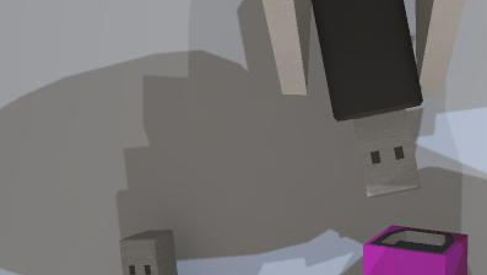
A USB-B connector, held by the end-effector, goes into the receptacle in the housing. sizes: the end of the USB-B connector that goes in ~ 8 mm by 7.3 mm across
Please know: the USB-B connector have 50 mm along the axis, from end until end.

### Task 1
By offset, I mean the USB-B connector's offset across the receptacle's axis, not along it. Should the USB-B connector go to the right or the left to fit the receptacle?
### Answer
It should go to the right.

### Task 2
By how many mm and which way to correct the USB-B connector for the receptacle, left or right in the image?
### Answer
3.6 mm right

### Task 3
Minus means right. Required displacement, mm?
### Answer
-3.6 mm

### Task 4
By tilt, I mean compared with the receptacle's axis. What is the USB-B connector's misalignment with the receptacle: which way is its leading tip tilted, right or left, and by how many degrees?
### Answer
Right, 12 degrees

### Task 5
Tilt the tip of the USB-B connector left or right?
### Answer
Left

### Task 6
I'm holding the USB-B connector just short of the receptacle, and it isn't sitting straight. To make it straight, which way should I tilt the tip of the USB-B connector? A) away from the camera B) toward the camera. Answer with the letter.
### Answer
A

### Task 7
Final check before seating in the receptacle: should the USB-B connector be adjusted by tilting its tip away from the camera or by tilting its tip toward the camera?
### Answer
It should be adjusted by tilting its tip 4° away from the camera.

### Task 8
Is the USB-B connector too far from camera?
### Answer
Yes

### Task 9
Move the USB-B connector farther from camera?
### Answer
No
